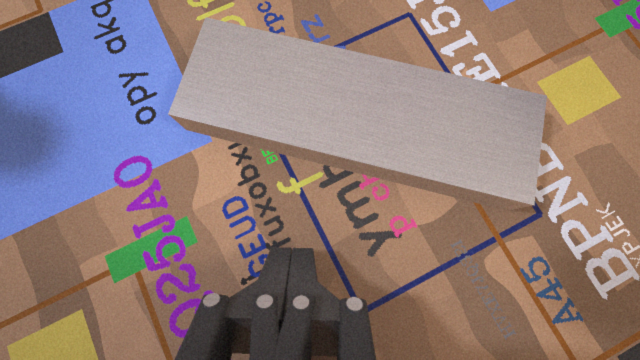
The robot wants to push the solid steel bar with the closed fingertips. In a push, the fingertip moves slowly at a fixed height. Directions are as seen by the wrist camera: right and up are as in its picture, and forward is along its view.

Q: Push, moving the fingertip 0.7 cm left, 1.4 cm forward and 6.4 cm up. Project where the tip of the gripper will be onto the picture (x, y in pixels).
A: (277, 102)

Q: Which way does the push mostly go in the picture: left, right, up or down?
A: up

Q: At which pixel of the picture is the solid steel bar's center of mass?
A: (356, 113)

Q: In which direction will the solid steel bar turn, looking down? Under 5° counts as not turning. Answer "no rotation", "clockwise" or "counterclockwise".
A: clockwise

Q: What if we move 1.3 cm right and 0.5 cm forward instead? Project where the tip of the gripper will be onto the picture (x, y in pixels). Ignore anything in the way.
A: (326, 261)
